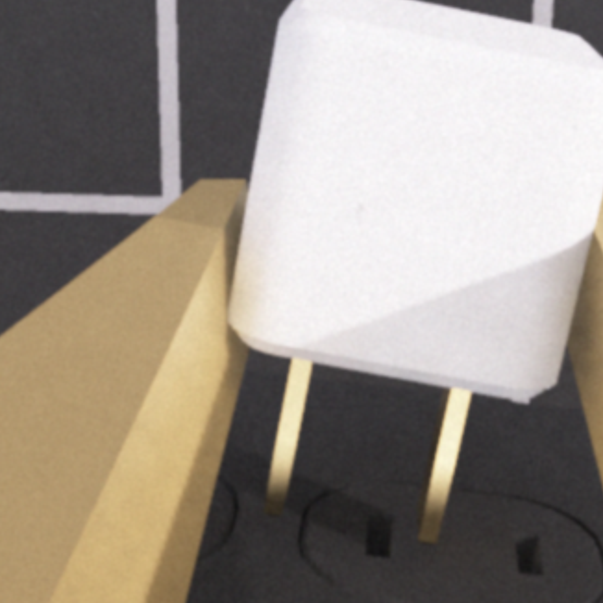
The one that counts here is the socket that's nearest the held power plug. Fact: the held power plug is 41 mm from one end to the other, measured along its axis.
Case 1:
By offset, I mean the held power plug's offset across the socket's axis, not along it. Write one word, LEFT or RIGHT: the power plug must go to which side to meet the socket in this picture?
RIGHT
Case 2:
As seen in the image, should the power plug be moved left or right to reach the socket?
Right
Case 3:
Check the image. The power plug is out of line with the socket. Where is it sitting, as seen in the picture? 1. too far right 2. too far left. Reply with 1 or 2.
2
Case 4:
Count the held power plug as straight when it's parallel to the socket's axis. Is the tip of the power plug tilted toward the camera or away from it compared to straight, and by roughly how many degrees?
Toward the camera, 4°
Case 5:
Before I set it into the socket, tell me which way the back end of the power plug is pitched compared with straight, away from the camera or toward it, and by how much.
Away from the camera by 4°
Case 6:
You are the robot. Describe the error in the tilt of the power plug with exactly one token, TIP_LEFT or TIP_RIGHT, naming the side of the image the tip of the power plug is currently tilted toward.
TIP_LEFT
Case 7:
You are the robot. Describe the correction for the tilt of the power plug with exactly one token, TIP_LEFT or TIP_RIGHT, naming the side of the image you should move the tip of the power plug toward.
TIP_RIGHT
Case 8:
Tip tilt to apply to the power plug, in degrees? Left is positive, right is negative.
-4°
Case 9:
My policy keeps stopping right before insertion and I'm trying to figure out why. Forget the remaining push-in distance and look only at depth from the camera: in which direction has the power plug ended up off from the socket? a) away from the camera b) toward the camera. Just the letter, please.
b
